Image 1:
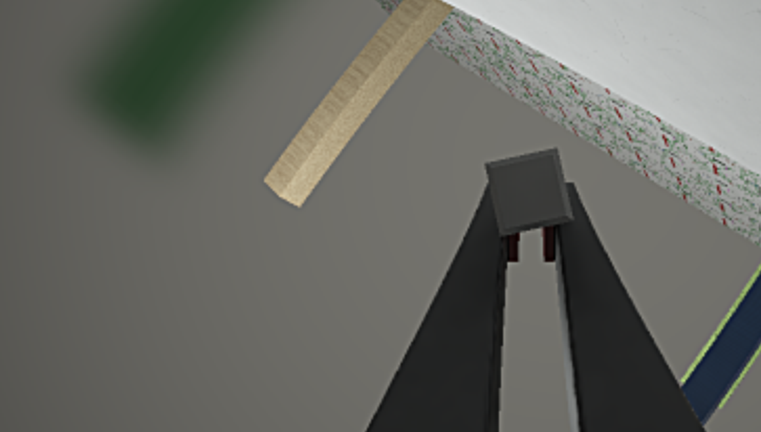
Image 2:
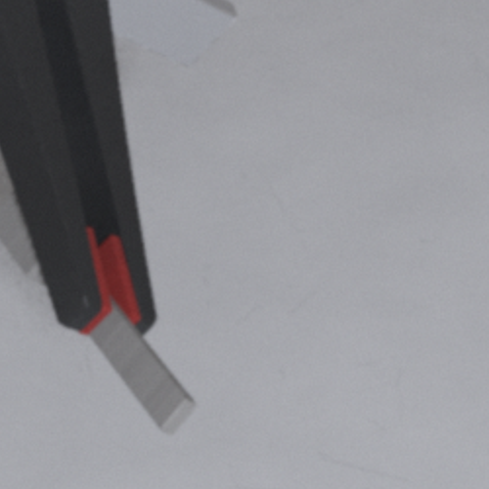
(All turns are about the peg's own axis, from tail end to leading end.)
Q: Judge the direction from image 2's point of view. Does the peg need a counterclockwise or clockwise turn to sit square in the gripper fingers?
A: Counterclockwise
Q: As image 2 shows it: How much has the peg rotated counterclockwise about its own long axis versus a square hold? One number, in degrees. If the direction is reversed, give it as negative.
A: -12
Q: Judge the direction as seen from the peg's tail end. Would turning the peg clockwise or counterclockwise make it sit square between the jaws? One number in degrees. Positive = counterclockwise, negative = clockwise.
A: -12
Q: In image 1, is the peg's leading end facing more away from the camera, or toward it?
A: Away
